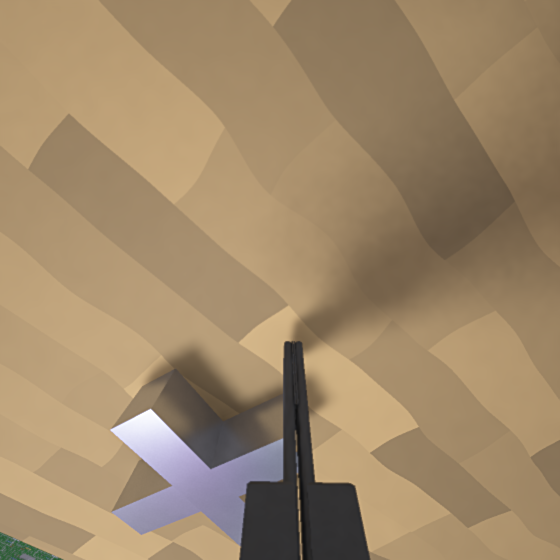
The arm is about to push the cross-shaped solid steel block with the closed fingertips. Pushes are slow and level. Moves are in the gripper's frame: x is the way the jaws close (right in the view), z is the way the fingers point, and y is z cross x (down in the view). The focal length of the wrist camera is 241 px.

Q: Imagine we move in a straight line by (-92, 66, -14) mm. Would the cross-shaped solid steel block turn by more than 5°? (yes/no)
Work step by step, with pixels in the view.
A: The push goes from (292, 354) to (135, 445).
In the view, it goes mostly left.
The center of mass is at (212, 464). Projected to the push's height, it's at (215, 453).
The push's line passes above the center of mass.
Pushing left, above the center of mass, turns it counterclockwise.
Answer: yes

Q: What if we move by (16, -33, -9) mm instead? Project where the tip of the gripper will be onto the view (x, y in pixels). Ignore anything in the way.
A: (335, 316)

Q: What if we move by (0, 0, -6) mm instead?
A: (292, 363)
